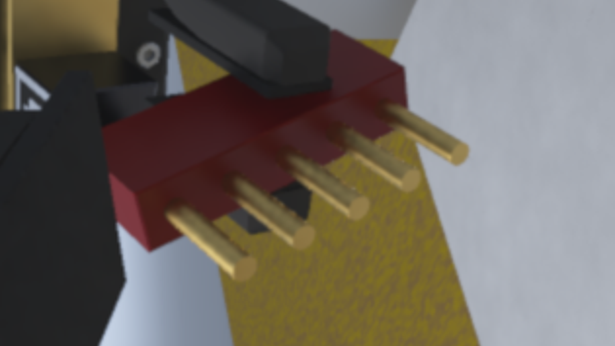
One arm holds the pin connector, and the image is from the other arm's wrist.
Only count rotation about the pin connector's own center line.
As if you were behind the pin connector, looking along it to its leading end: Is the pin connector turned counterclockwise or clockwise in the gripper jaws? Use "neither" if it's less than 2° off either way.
clockwise
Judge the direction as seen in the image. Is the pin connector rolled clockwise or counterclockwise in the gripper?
counterclockwise
